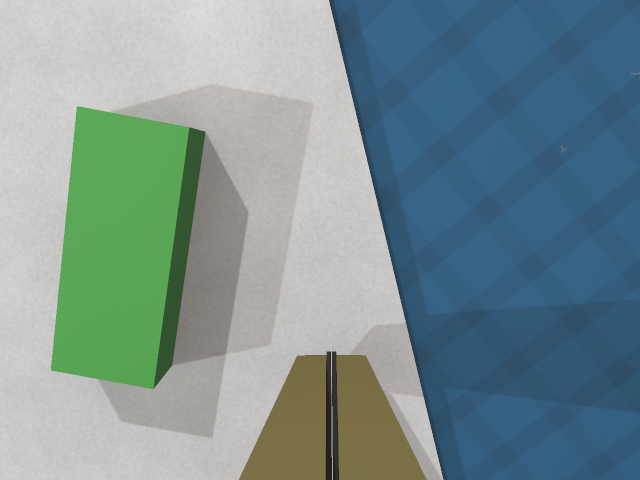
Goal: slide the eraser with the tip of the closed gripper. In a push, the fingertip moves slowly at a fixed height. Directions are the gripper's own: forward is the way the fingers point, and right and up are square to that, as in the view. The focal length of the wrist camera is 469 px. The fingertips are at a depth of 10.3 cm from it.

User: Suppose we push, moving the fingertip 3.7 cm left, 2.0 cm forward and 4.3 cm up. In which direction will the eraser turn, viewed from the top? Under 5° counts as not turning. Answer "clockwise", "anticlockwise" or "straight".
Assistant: anticlockwise
